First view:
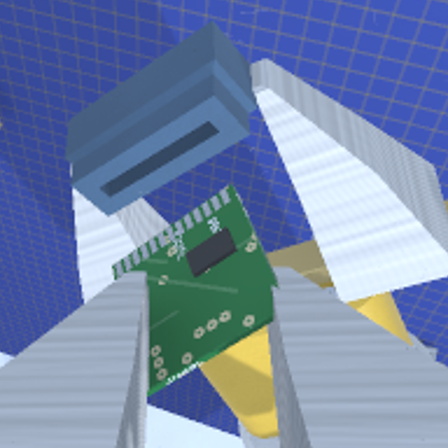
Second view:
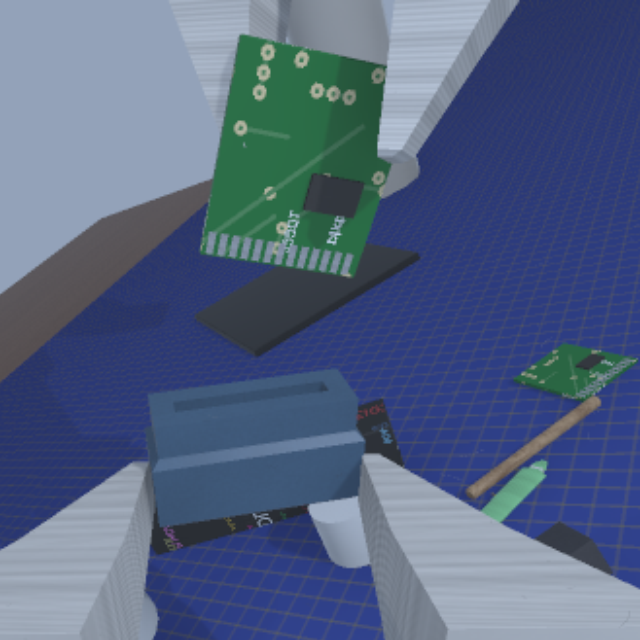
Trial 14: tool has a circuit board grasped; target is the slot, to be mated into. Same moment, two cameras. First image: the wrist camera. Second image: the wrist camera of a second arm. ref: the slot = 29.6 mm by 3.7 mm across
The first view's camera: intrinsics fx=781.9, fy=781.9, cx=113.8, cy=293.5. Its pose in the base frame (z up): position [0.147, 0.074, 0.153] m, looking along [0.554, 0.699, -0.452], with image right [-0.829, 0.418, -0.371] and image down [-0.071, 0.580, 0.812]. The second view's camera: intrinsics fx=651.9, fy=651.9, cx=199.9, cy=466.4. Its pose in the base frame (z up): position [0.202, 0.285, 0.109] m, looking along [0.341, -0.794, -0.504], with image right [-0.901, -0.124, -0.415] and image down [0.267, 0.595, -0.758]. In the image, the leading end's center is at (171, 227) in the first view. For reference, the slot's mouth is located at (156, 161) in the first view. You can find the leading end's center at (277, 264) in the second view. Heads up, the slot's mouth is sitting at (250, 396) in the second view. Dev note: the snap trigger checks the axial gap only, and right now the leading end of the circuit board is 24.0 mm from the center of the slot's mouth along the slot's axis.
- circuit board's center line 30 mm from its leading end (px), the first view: (212, 347)
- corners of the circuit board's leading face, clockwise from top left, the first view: (111, 265), (231, 182), (235, 188), (116, 269)
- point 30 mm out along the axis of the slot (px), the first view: (154, 270)
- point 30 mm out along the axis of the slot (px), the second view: (247, 237)
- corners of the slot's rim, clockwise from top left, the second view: (172, 402), (322, 381), (328, 390), (175, 412)
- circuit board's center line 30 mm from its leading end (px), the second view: (329, 64)
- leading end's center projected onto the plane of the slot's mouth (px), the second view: (276, 387)
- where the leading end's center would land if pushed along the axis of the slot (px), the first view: (172, 142)

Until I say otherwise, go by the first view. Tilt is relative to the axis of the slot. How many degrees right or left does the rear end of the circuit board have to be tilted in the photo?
13° left.

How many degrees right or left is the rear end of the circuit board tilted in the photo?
13° right.

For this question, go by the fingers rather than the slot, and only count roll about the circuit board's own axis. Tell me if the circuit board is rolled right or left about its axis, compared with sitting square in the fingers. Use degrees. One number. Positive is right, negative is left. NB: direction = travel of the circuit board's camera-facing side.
-31

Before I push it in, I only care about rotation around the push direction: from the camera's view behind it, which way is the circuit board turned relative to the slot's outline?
Clockwise

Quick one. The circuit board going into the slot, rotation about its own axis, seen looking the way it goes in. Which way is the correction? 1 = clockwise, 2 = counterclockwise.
2

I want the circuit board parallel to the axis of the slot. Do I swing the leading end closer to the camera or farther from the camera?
closer

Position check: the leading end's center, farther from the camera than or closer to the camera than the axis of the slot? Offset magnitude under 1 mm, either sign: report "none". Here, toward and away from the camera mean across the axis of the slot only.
closer

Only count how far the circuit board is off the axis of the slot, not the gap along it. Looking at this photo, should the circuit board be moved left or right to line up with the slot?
It should be moved left.
